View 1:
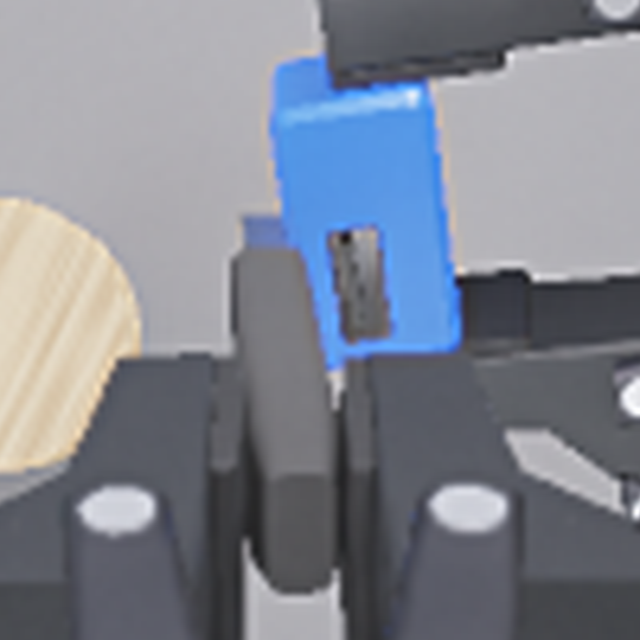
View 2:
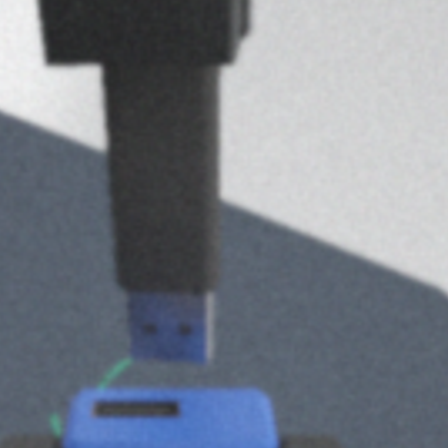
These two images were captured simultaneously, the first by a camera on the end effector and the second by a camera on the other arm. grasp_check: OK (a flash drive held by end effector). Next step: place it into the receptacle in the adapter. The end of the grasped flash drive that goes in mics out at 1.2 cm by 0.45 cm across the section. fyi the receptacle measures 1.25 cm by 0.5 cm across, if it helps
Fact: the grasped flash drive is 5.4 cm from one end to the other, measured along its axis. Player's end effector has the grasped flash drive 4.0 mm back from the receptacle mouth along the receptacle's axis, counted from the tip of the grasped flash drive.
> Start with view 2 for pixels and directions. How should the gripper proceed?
Swing the flash drive's rear end 3.8 deg further from the camera, pivoting on its leading end. Roll it 8.4 deg anticlockwise, as seen from its rear end. Shift the flash drive 5.3 mm to the left and 9.5 mm nearer to the camera. Then slide it straight in.
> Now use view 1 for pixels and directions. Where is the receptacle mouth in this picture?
(360, 286)
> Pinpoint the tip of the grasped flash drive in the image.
(262, 267)
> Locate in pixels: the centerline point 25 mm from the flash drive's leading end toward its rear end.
(277, 370)
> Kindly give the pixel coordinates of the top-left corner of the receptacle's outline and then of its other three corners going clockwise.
(328, 234), (375, 227), (390, 336), (345, 342)
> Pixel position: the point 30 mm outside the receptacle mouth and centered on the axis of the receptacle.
(371, 406)
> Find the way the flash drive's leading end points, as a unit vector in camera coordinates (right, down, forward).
[-0.05, -0.47, 0.88]
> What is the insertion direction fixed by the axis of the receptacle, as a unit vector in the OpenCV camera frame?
[0.02, -0.45, 0.89]
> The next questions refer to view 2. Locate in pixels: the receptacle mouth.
(136, 409)
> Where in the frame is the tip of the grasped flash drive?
(171, 355)
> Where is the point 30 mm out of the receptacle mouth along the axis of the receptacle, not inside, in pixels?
(130, 203)
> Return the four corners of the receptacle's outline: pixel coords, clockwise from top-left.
(94, 400), (178, 400), (178, 417), (92, 417)
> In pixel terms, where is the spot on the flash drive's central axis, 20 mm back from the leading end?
(166, 229)
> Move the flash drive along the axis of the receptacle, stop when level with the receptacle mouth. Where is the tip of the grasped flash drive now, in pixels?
(171, 378)
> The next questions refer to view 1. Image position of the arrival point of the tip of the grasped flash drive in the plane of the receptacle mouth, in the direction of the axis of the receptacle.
(263, 254)
